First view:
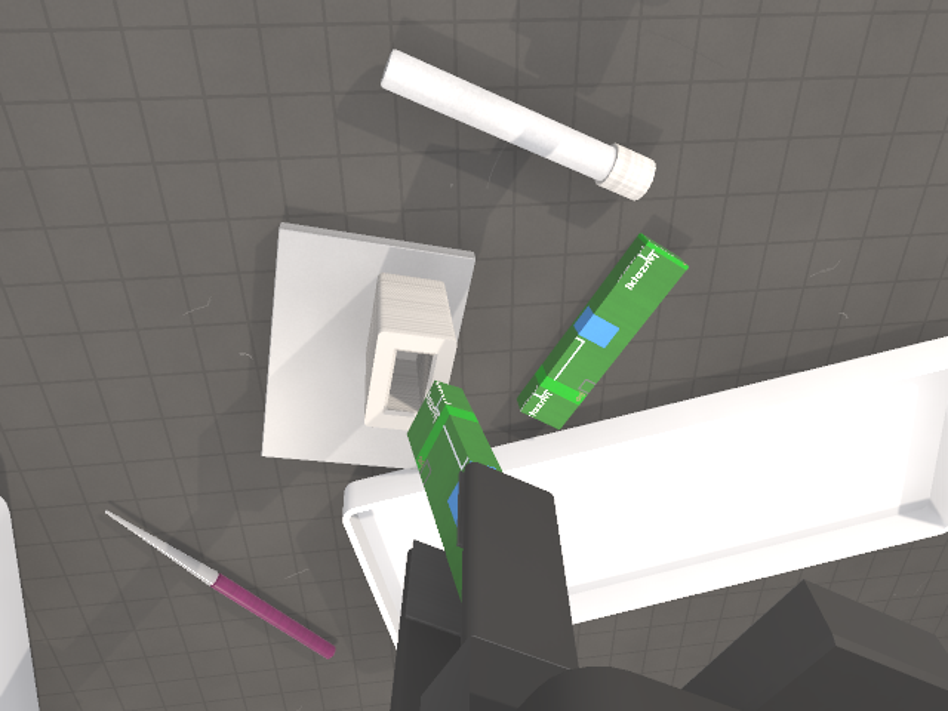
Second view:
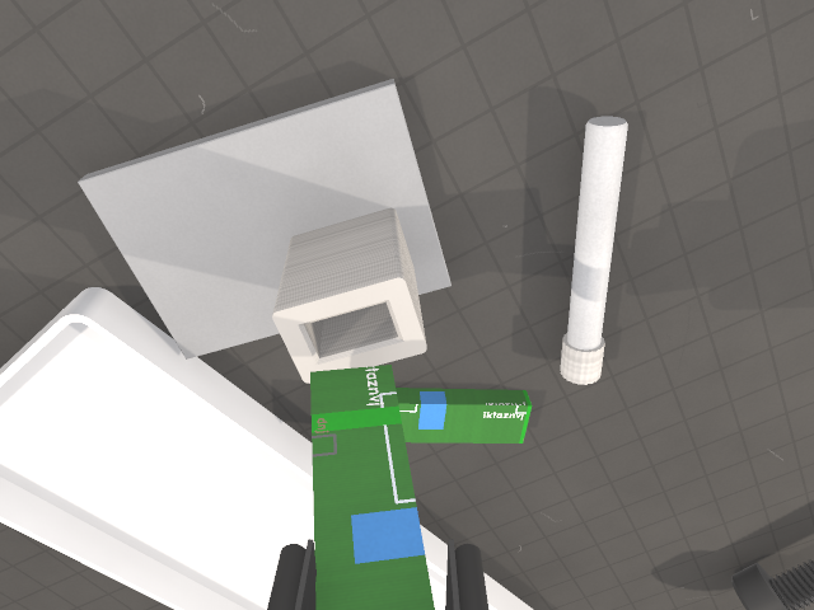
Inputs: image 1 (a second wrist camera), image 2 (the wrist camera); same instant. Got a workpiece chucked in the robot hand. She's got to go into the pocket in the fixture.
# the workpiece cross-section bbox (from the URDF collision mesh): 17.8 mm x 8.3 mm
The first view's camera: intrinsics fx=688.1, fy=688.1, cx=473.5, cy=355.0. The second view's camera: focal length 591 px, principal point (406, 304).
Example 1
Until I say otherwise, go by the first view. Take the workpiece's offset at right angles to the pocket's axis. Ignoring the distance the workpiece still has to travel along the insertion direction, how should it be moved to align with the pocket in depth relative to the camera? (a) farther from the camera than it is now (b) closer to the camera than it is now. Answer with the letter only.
b

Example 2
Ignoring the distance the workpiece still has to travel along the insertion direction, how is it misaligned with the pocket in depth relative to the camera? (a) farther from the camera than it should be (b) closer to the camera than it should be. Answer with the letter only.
a

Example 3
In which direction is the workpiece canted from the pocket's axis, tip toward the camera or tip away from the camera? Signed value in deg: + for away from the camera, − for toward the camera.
0

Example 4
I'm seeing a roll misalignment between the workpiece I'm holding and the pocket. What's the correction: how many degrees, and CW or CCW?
16° CCW

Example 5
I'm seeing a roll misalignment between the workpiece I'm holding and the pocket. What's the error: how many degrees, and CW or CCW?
16° CW

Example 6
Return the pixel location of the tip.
(433, 410)

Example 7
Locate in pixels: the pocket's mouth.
(409, 384)

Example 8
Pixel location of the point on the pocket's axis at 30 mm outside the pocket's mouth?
(414, 450)

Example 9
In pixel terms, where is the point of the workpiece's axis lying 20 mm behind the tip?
(451, 454)

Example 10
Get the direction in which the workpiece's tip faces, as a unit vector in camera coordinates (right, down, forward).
[-0.27, -0.47, 0.84]

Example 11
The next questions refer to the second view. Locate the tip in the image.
(351, 380)

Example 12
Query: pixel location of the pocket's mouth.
(351, 333)

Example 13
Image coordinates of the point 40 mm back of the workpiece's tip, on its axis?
(368, 547)

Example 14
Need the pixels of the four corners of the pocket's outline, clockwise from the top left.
(303, 327), (386, 304), (398, 339), (319, 360)

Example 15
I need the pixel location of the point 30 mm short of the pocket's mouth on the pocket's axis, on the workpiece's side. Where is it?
(349, 423)

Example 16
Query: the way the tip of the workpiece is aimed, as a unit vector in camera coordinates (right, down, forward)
[-0.14, -0.62, 0.77]

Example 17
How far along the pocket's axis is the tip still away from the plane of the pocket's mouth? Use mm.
8.6 mm

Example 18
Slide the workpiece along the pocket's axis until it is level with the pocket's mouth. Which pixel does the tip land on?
(352, 357)

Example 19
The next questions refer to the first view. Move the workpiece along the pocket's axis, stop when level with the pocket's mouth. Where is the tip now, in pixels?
(431, 393)

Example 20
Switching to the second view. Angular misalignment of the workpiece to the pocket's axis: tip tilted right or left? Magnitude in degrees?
Left, 5°

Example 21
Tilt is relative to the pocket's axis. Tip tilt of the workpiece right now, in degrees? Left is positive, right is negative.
+5°

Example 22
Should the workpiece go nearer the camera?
Yes
